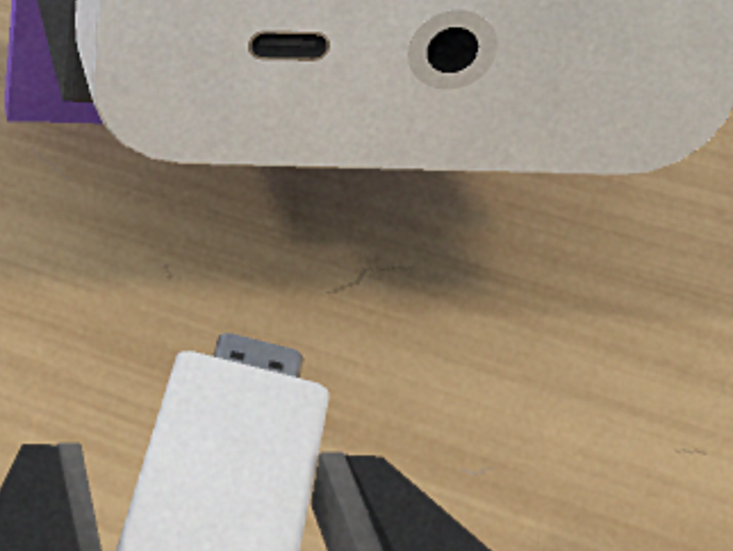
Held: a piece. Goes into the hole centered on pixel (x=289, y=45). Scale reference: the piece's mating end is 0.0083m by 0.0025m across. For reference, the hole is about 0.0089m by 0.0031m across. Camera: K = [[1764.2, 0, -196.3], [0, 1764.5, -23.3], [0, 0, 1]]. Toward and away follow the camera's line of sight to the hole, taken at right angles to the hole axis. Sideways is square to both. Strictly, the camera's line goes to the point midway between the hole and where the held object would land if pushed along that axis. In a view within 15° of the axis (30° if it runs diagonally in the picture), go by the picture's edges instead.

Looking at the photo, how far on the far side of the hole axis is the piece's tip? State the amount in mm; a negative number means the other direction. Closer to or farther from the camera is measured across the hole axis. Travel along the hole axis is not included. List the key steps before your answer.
Leading end at (260, 349), hole at (289, 45)
Gap along the axis ≈ 44.6 mm
Pushed straight in, it lands at (179, 130)
Its miss has a component of 35.9 px further from the camera
Scale that way ≈ 7.38 px/mm
Offset = 35.9 / 7.38 = 4.9 mm
So: 4.9
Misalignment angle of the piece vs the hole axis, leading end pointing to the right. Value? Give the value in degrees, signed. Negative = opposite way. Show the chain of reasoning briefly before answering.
Leading end at (260, 349)
20 mm back along its center line: (225, 489)
If it were straight, that would be at (310, 485)
The difference has a component of 80.6 px to the left
At about 11.51 px/mm, that's 80.6 / 11.51 = 7.0 mm
Its tail end leans asin(7.0 / 20) = 20° that way, so its leading end points to the right
So: 20
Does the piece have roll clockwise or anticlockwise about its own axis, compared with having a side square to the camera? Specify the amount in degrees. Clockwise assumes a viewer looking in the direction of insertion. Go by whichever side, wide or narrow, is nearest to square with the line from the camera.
Anticlockwise, 3 degrees
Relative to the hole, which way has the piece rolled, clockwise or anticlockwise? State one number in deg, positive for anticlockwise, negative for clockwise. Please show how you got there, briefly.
Across its leading end, its midline runs from (218, 338) to (303, 360)
Matched to the hole, that would run from (218, 339) to (303, 359)
So it's rolled about 0°
So: 0
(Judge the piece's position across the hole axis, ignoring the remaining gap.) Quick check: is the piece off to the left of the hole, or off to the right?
It's off to the left.
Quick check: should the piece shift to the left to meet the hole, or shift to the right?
It should shift to the right.
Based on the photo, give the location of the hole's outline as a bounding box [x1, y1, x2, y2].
[251, 33, 327, 58]
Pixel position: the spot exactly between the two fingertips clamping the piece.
(195, 471)
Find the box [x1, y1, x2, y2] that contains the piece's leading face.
[217, 331, 303, 366]
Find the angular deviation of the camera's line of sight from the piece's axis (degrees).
39 degrees
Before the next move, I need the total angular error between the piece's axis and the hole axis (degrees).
21 degrees
